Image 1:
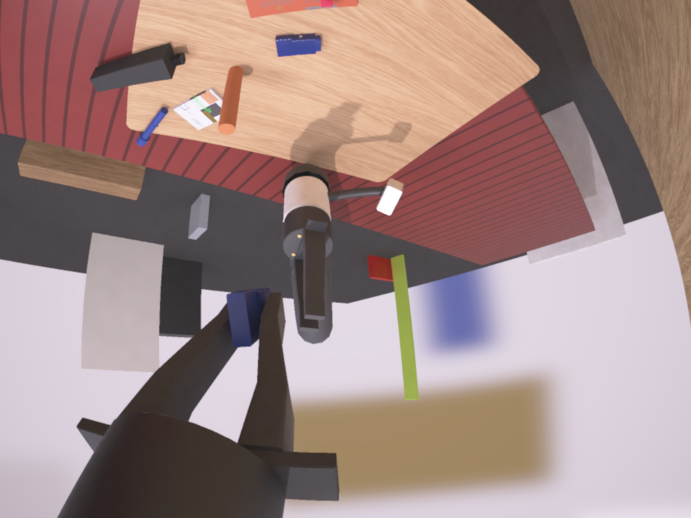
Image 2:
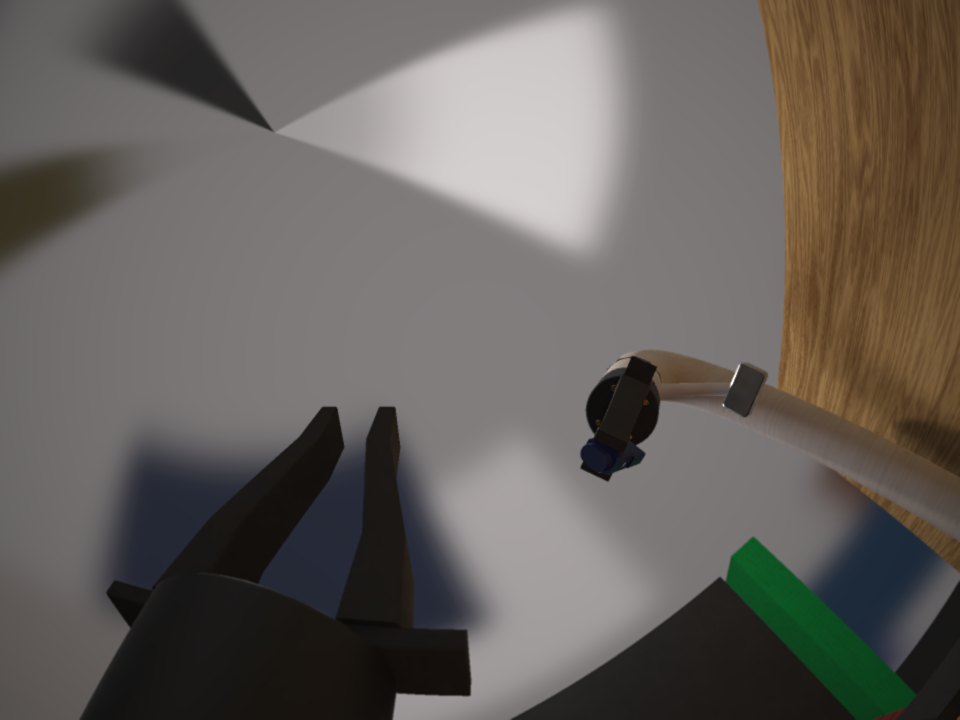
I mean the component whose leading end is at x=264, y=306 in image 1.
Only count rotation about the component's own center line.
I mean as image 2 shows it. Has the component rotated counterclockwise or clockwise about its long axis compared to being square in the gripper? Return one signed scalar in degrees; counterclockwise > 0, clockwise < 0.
-6
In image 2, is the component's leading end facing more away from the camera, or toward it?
Toward
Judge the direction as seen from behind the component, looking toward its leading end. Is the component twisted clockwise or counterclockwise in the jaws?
Counterclockwise
